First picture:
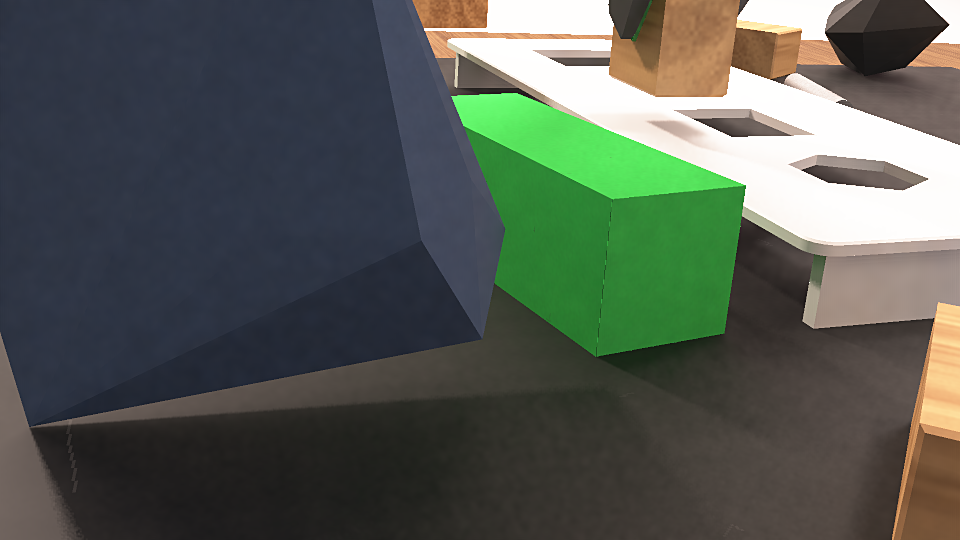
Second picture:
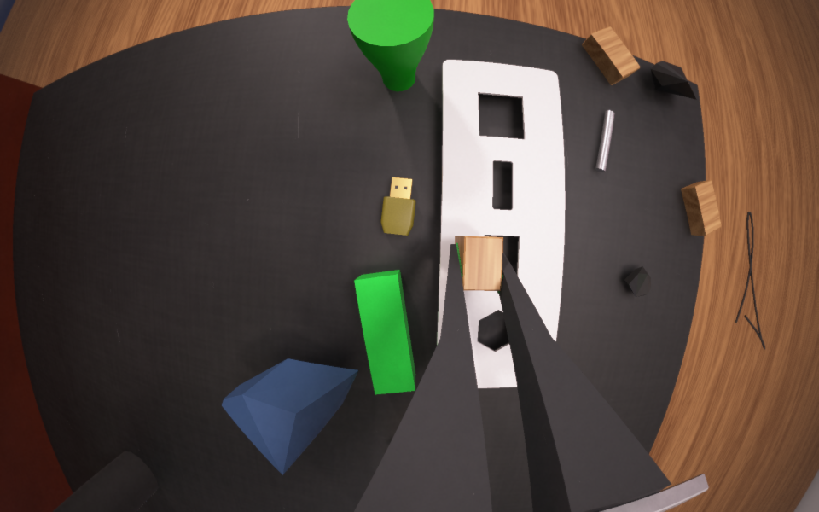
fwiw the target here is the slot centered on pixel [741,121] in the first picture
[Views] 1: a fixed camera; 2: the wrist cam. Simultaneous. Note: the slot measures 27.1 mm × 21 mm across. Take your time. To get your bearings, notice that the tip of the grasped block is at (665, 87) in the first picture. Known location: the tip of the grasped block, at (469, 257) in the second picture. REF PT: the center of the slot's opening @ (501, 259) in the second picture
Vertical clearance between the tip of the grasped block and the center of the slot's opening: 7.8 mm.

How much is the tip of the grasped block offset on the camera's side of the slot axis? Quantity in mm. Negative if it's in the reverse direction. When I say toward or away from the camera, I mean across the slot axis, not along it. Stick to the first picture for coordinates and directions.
9.0
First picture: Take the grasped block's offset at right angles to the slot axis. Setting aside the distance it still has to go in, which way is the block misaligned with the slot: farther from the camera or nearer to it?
Nearer
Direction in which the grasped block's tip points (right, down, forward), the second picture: [0.03, -0.07, 1.00]
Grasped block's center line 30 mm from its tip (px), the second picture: (480, 262)
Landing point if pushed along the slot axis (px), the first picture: (661, 122)
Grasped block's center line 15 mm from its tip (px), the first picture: (673, 16)
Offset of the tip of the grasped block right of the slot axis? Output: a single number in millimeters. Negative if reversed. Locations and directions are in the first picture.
-17.4
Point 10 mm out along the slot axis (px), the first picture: (747, 77)
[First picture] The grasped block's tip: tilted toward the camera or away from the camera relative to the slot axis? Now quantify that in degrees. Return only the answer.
0°
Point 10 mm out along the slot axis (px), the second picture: (505, 260)
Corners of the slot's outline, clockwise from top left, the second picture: (484, 234), (519, 235), (517, 283), (482, 282)
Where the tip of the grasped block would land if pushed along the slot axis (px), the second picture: (467, 256)
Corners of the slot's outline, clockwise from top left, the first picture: (671, 109), (750, 108), (816, 135), (731, 137)
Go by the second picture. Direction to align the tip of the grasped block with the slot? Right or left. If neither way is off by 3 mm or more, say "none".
Right
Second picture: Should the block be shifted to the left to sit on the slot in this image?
No
